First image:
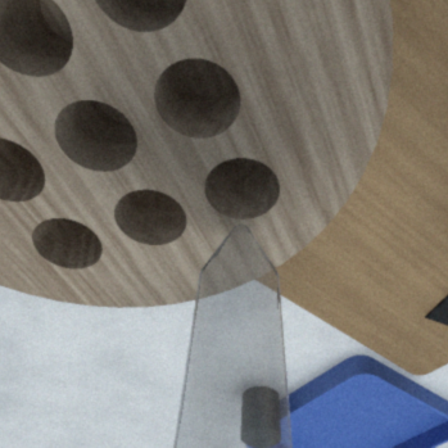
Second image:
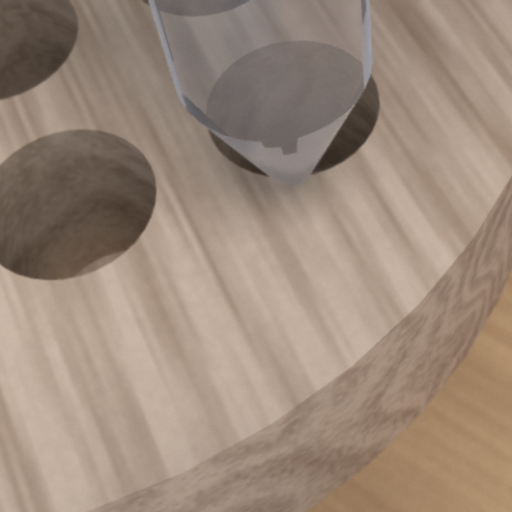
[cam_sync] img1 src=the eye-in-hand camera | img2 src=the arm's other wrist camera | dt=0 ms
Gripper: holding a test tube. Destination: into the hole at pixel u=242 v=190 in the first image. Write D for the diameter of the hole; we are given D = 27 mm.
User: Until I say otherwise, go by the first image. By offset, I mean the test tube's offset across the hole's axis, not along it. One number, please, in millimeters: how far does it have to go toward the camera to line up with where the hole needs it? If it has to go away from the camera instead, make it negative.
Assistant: +15.0 mm
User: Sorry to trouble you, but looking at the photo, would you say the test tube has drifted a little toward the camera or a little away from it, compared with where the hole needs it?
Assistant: away
